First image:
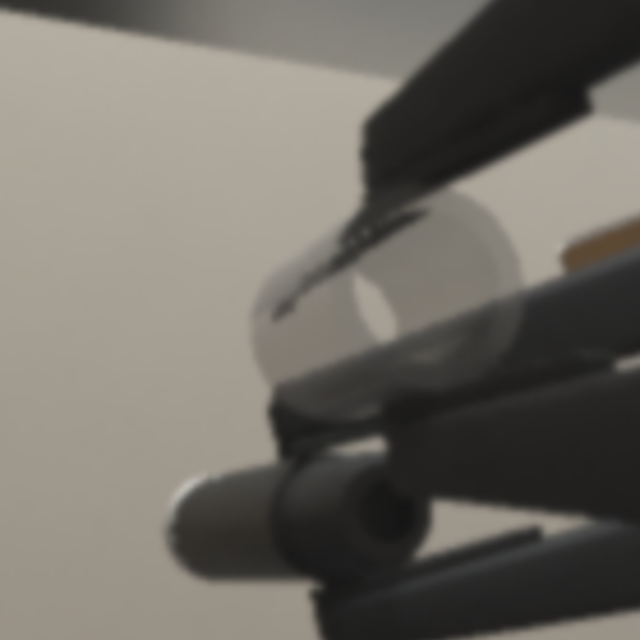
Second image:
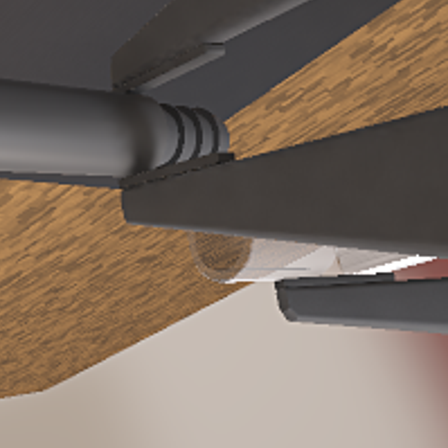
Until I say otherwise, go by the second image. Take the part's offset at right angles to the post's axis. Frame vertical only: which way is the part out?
Toward the bottom
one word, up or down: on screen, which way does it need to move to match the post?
up
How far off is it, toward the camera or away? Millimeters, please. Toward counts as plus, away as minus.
+1 mm
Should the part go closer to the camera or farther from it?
Farther
